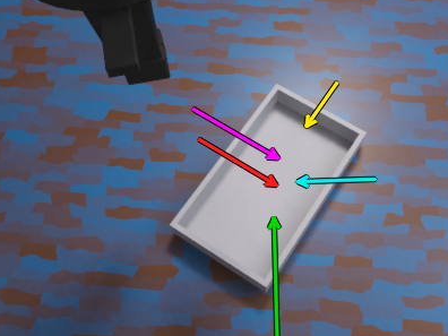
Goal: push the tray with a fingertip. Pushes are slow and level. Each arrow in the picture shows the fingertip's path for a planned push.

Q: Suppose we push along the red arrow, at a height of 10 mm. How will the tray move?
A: It slides along with almost no turn.

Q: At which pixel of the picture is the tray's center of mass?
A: (271, 184)

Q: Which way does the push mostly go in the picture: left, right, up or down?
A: right

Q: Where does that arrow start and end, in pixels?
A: From (199, 139) to (275, 184)
